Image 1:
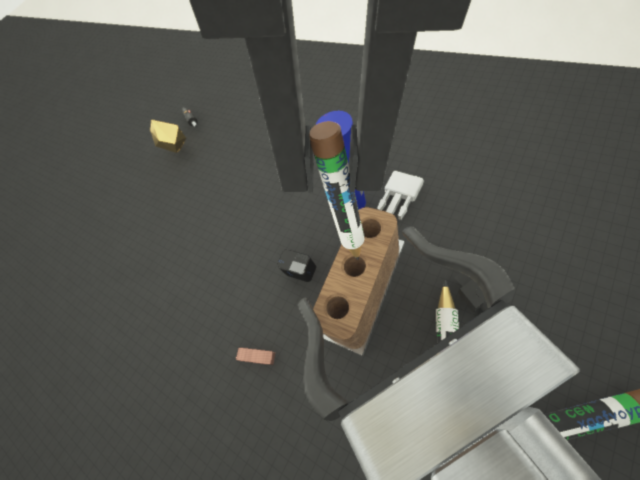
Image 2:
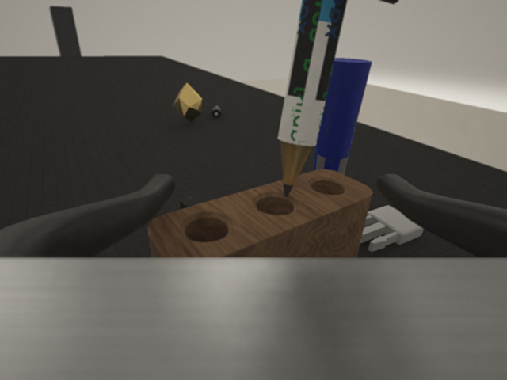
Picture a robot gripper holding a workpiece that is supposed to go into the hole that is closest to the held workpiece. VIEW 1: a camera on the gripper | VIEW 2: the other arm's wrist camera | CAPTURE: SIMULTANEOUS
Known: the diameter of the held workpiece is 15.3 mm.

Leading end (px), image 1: (357, 259)
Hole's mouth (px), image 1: (354, 265)
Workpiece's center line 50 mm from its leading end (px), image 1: (345, 213)
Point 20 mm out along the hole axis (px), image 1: (349, 254)
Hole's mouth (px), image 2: (275, 202)
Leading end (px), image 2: (285, 196)
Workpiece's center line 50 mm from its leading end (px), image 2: (310, 71)
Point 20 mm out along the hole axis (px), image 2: (279, 158)
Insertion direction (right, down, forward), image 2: [-0.04, 0.89, 0.46]
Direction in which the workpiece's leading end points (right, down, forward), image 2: [-0.15, 0.94, 0.31]
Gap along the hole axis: 2.2 mm
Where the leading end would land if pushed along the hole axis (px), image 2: (285, 201)
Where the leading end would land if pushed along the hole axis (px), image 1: (358, 260)
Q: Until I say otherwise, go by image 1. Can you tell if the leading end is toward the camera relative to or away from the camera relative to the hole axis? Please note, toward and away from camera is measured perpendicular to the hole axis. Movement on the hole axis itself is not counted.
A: Away
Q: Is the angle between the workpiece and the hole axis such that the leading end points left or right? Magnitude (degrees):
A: Left, 4°
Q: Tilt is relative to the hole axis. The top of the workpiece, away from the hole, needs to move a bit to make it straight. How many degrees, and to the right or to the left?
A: 4° to the left
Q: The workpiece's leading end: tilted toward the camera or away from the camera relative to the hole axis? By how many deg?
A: Toward, 10°
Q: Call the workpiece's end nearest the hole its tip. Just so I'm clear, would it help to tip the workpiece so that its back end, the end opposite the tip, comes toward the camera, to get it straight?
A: Yes
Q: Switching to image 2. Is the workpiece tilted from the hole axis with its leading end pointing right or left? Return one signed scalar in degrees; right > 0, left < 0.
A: -5
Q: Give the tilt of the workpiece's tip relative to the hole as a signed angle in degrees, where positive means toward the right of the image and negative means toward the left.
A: -5°
